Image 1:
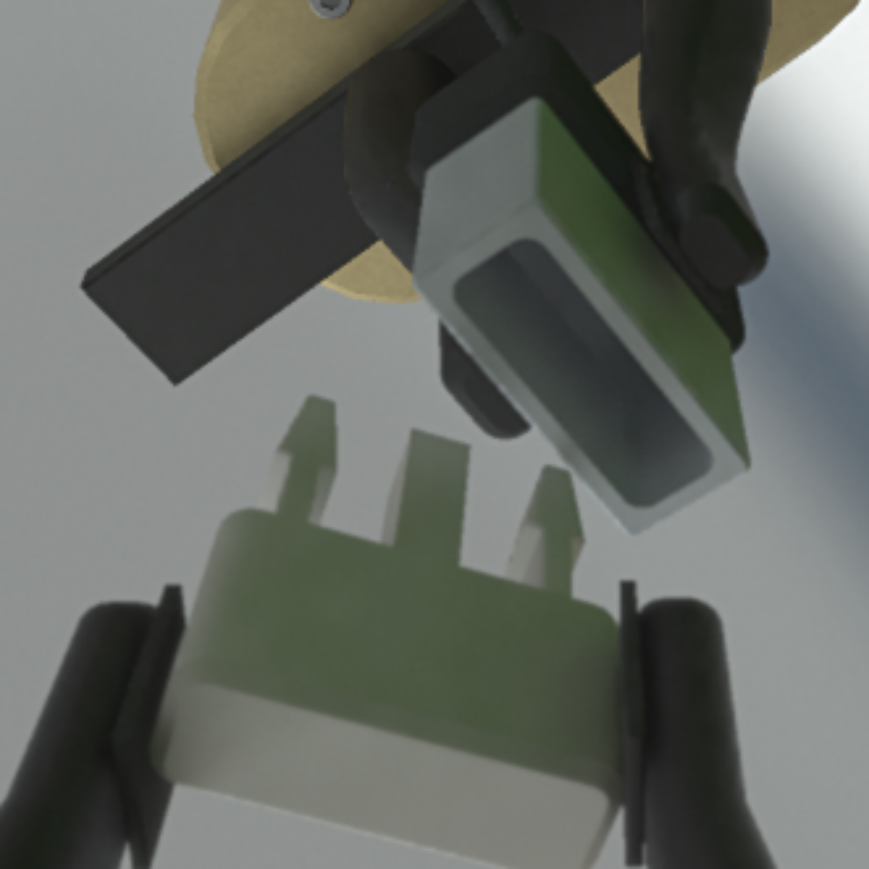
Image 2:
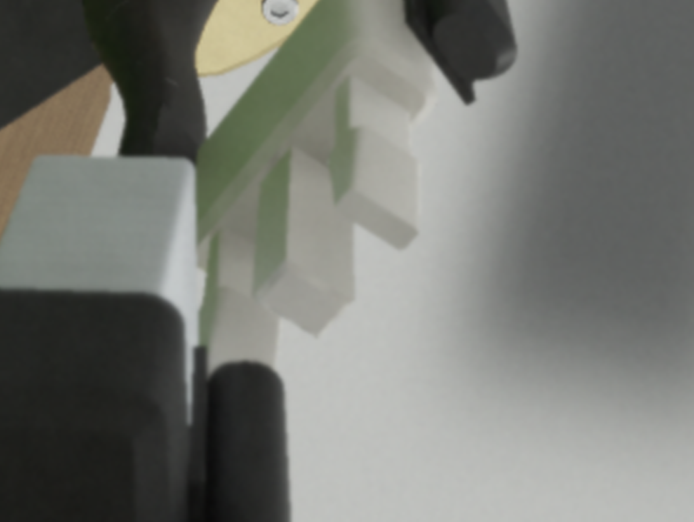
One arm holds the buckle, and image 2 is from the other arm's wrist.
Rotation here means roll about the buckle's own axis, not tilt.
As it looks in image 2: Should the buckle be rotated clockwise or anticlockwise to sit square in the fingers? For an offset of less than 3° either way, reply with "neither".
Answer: Clockwise
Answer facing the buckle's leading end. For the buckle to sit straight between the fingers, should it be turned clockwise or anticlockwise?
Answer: Clockwise
